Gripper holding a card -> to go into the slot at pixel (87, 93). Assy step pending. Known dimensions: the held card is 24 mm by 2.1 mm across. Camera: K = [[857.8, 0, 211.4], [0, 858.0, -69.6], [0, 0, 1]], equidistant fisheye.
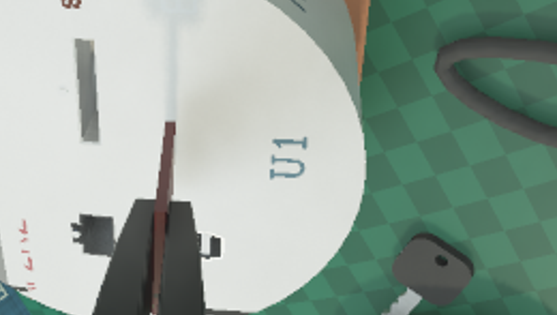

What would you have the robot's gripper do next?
Swing the card's back end 3 degrees left and 7 degrees to the far side, pivoting on its leading end. Move the card 21.0 mm left and 7.6 mm to the near side. Then push it straight in.
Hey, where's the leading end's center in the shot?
(168,170)
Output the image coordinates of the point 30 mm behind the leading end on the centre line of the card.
(159,259)
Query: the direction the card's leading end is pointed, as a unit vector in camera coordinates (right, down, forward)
[0.01, -0.28, 0.96]
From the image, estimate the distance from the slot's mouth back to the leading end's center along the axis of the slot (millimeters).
6.9 mm
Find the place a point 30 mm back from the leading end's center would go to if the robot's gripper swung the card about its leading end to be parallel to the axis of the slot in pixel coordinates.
(145,271)
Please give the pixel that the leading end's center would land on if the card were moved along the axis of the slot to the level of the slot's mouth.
(173,150)
